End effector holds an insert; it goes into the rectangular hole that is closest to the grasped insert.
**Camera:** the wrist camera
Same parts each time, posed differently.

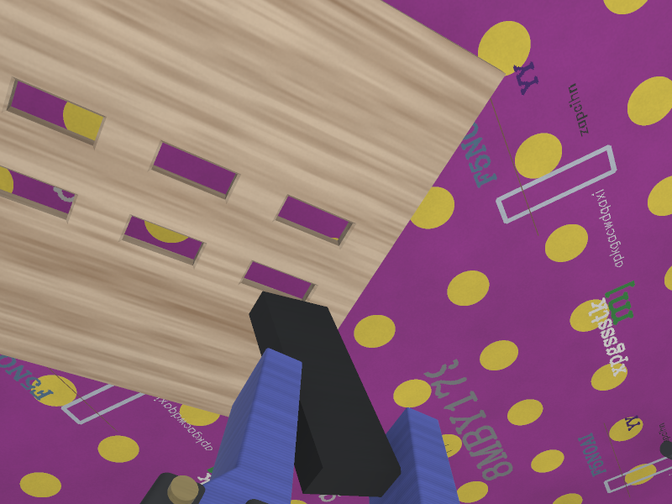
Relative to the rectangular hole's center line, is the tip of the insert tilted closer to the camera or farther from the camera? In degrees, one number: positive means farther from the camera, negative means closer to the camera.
-6

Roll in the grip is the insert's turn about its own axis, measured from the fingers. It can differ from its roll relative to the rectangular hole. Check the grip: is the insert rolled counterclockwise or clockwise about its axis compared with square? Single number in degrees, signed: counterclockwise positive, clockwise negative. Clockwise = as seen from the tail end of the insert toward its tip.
-2

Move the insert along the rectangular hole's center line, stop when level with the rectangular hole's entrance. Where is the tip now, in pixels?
(285, 271)

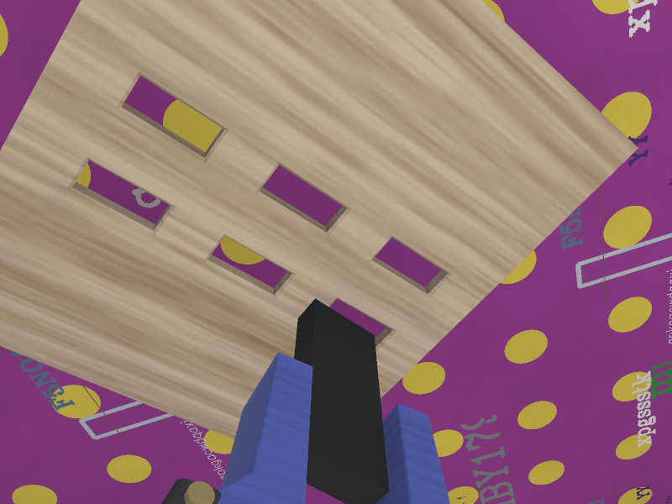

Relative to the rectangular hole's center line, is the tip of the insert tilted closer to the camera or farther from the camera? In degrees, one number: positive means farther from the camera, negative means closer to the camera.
5

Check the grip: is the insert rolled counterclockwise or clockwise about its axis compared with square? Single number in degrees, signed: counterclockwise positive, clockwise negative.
-8

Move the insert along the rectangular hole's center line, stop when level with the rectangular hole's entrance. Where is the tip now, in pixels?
(335, 323)
